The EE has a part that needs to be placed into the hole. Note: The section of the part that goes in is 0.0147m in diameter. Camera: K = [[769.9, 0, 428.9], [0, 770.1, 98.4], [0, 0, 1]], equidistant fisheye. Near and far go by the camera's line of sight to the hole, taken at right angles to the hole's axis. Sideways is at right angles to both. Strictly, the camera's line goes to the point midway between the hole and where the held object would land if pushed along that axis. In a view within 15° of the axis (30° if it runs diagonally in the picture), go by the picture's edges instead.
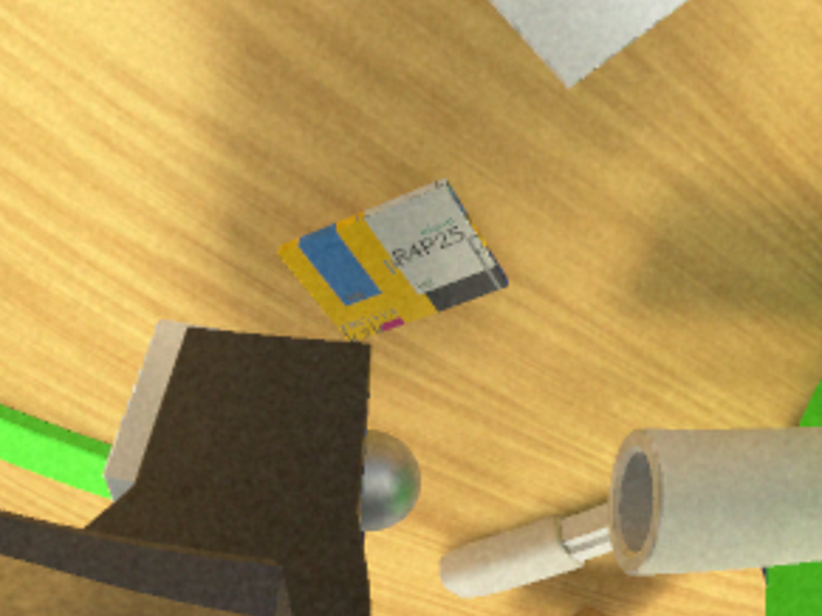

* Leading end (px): [420, 485]
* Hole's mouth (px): [631, 501]
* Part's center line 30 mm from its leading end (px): [205, 457]
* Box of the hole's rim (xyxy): [614, 451, 650, 552]
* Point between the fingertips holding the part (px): [287, 435]
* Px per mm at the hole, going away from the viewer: 2.2
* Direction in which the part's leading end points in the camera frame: [0.99, 0.12, 0.04]
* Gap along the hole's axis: 34.6 mm
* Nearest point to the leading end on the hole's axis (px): [413, 492]
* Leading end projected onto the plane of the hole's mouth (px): [656, 494]

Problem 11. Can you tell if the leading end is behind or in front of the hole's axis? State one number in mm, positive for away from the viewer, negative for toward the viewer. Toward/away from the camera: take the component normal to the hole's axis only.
-10.4

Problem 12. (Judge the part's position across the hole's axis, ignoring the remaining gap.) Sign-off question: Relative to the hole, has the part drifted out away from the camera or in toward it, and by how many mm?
In toward the camera, 10.4 mm

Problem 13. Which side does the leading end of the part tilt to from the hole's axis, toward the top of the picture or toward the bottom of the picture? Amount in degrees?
0°
